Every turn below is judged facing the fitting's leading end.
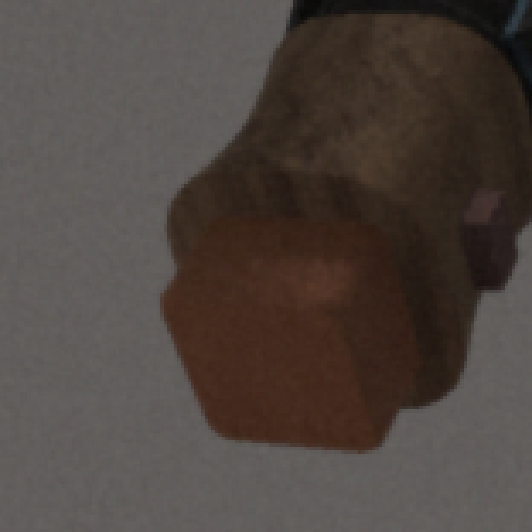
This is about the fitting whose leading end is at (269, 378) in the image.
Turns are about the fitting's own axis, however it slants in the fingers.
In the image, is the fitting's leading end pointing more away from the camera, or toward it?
toward
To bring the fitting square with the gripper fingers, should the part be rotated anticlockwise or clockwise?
anticlockwise
